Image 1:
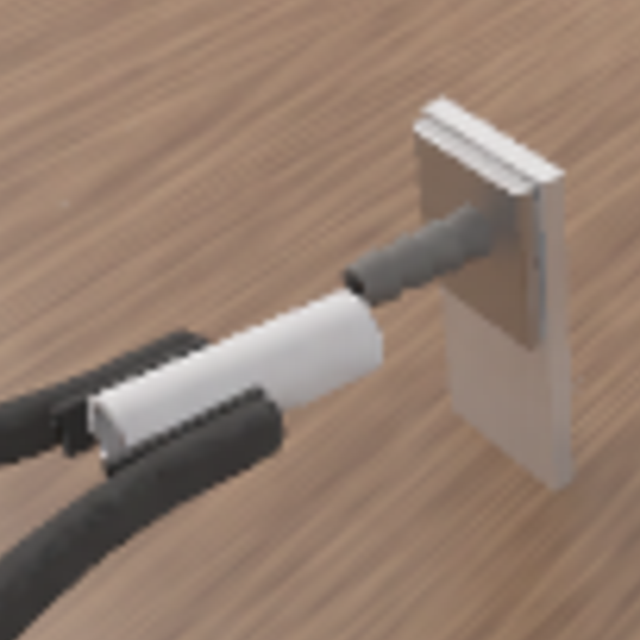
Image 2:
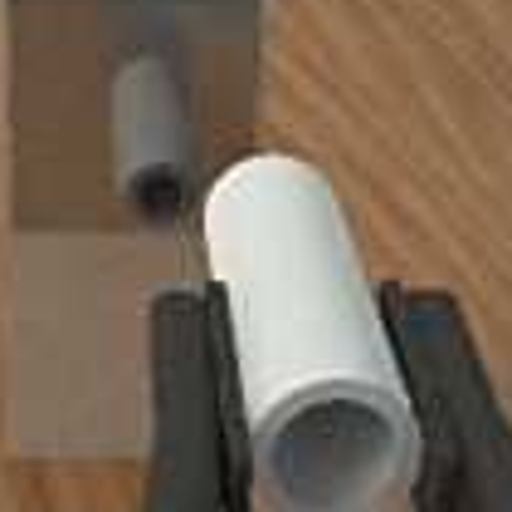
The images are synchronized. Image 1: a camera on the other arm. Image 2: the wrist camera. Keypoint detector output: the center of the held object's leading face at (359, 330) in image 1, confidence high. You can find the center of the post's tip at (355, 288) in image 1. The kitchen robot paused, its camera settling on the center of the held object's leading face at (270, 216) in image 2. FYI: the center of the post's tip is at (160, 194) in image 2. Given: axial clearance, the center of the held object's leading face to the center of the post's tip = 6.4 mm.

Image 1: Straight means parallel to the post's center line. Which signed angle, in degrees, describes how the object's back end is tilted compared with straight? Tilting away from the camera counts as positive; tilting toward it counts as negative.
-3°
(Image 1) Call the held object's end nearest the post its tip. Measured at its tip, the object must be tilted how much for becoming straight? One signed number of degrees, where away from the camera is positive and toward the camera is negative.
-3°
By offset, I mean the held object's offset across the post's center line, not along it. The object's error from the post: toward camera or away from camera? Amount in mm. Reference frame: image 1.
Toward camera, 8.7 mm.
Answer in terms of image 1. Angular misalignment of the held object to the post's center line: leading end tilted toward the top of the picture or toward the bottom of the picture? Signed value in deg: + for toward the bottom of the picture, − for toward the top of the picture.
+2
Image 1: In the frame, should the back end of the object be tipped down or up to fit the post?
down
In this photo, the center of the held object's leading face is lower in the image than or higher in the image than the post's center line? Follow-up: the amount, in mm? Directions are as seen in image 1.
Lower, 6.1 mm
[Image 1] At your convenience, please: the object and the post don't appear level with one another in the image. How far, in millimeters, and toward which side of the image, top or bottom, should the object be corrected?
Toward the top, 6.1 mm
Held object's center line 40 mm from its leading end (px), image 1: (123, 435)
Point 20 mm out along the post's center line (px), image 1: (247, 340)
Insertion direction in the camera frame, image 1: [0.75, -0.44, 0.49]
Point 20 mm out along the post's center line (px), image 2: (170, 298)
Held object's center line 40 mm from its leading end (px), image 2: (331, 442)
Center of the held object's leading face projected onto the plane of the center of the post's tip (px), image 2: (263, 186)
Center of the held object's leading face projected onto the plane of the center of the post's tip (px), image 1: (393, 313)
